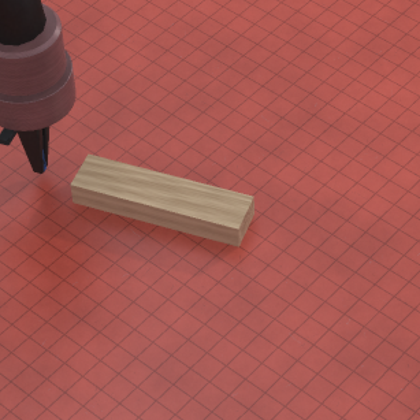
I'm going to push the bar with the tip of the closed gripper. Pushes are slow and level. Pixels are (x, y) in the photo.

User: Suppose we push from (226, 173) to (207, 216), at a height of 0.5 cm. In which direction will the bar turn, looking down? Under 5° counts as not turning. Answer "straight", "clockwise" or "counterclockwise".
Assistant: clockwise

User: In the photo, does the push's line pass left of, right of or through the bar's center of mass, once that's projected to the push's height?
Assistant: Right of it

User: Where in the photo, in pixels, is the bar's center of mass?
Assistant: (162, 199)

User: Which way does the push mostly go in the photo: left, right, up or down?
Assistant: down
